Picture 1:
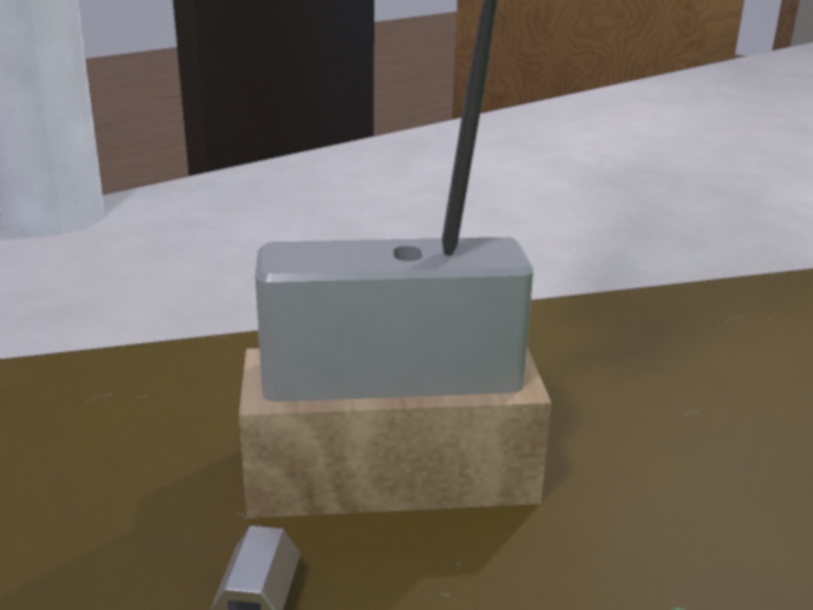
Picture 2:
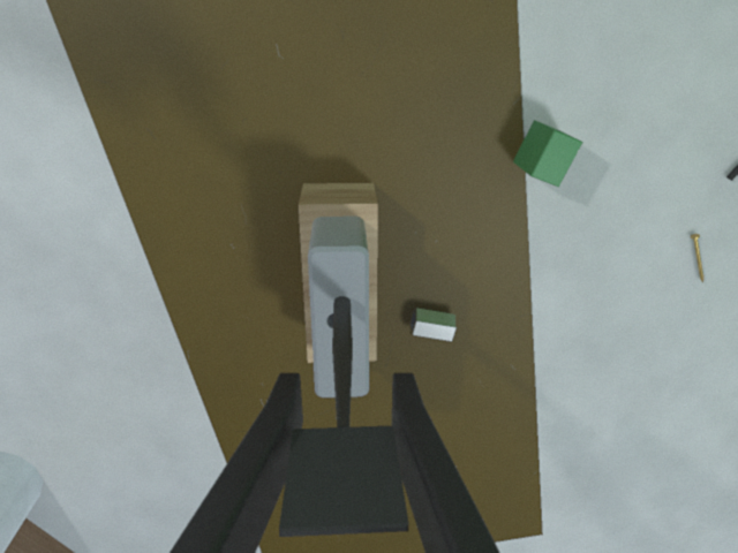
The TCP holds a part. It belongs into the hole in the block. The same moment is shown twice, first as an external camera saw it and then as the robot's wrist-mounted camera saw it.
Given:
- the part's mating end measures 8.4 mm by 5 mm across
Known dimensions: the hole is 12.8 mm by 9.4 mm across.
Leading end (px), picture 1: (447, 252)
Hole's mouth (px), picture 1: (407, 253)
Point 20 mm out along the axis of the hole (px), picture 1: (408, 195)
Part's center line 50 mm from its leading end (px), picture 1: (473, 102)
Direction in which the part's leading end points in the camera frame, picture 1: [-0.13, 0.89, 0.44]
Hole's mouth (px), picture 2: (339, 321)
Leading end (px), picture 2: (342, 298)
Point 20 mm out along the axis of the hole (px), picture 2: (339, 342)
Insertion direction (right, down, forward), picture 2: [-0.05, -0.43, 0.90]
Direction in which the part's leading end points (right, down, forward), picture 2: [-0.05, -0.32, 0.95]
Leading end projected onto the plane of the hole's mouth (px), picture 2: (342, 298)
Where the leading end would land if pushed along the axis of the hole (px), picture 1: (447, 254)
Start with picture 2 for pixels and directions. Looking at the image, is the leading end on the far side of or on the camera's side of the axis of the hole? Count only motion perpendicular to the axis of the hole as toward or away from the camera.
Camera's side
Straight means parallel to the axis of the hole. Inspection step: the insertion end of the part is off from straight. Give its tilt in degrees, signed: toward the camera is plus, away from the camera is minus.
-7°
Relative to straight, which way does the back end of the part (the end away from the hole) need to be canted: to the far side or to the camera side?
Far side
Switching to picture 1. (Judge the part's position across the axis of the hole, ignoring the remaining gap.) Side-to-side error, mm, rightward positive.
13.2 mm
